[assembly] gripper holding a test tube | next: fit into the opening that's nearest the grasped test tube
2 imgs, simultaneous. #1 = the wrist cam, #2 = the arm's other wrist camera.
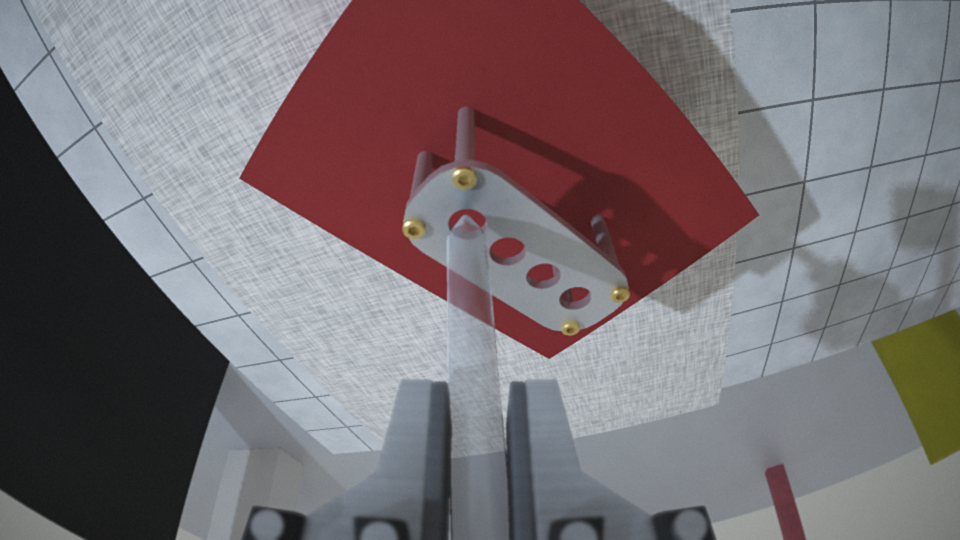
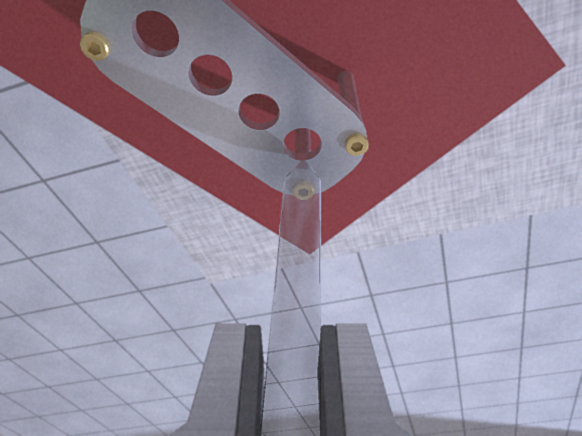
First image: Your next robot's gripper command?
Tilt the test tube's back end 2 deg to the left, pivoting on its tip. Shift the test tube 4 mm away from the viewer. Then guide it straight in.
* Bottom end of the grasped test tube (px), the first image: [465, 218]
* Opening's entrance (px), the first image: [467, 224]
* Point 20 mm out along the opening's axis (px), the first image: [466, 279]
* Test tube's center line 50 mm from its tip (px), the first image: [474, 395]
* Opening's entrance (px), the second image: [302, 144]
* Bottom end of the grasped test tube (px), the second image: [303, 163]
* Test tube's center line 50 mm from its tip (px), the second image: [295, 333]
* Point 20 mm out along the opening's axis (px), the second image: [303, 195]
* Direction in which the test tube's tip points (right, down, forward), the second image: [0.05, -0.69, 0.73]
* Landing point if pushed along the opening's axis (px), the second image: [303, 157]
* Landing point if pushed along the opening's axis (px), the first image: [465, 212]
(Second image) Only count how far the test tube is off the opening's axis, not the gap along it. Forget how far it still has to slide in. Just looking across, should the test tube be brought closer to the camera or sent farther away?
closer
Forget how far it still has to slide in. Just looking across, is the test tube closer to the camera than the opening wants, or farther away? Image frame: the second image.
farther away
